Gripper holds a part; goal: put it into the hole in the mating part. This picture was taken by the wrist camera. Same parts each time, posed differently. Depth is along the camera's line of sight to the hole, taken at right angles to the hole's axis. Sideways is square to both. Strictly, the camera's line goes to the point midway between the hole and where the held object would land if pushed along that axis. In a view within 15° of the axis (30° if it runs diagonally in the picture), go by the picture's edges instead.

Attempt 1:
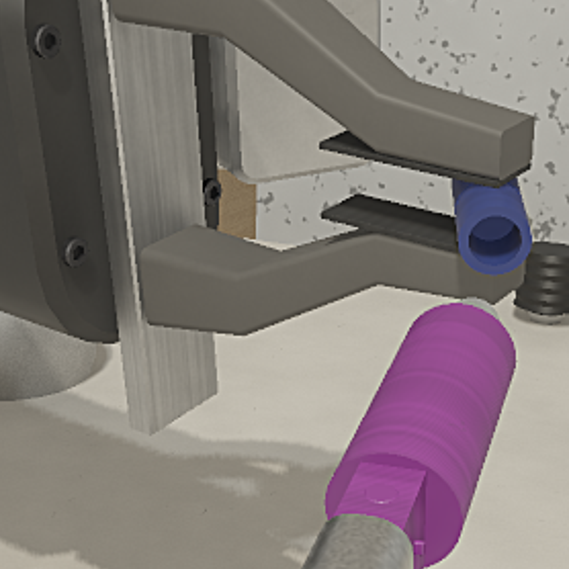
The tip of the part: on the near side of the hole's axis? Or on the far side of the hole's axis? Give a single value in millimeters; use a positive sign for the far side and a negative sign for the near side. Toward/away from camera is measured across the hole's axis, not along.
1
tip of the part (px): (474, 320)

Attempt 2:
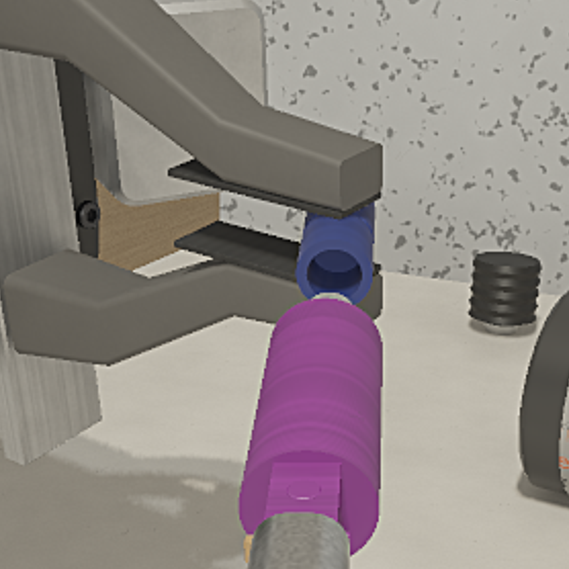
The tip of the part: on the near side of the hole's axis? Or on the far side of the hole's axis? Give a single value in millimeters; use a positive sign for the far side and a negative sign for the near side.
0
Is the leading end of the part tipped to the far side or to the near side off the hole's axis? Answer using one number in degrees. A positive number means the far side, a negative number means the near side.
0
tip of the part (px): (330, 315)

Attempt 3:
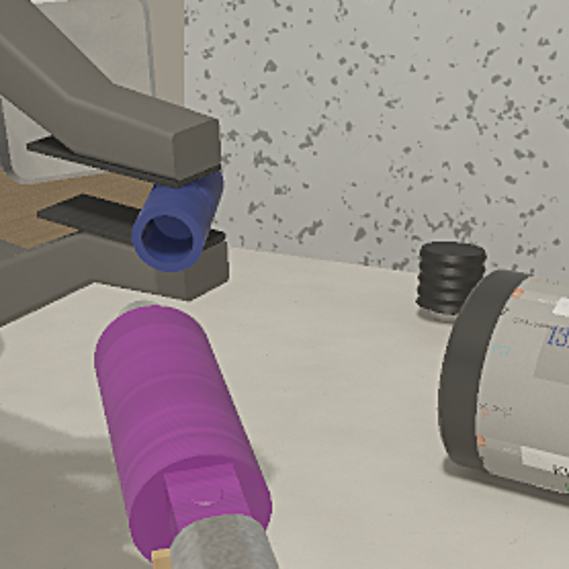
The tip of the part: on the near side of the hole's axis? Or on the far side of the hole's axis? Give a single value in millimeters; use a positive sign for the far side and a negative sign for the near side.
-2
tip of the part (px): (142, 323)

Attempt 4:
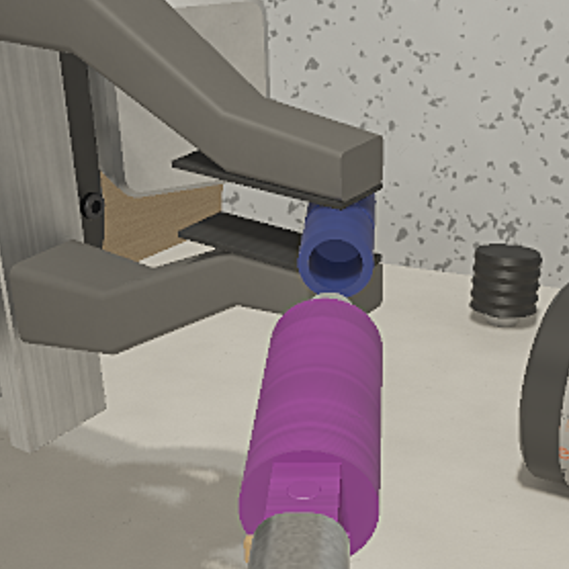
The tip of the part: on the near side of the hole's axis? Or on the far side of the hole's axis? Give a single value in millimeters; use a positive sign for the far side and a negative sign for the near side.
0
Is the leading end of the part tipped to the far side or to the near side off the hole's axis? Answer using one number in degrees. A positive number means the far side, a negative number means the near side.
0
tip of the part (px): (330, 315)

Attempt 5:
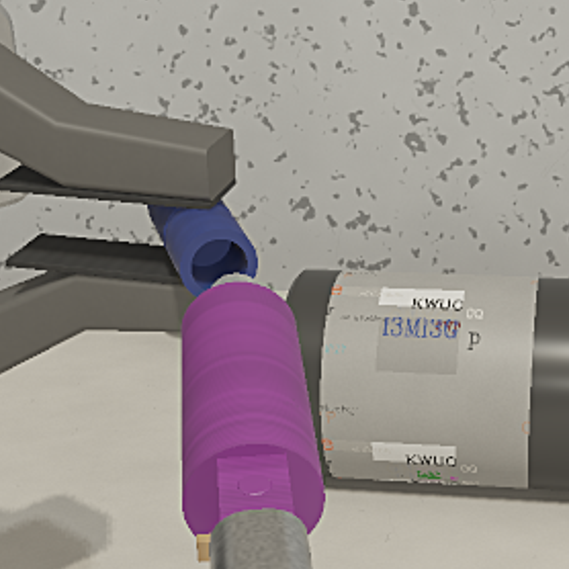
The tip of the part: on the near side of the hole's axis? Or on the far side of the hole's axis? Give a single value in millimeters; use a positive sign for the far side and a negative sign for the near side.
0
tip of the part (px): (235, 296)

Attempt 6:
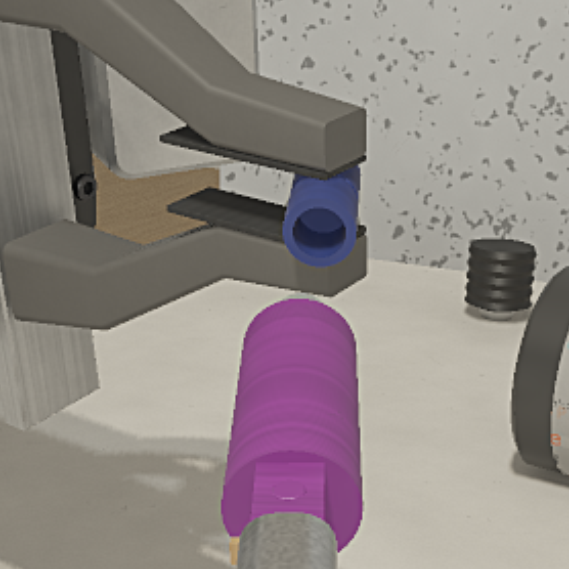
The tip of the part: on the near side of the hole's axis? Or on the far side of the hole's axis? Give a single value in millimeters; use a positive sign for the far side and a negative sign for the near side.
2
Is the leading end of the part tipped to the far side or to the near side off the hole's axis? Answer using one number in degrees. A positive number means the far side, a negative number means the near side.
1
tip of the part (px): (301, 315)
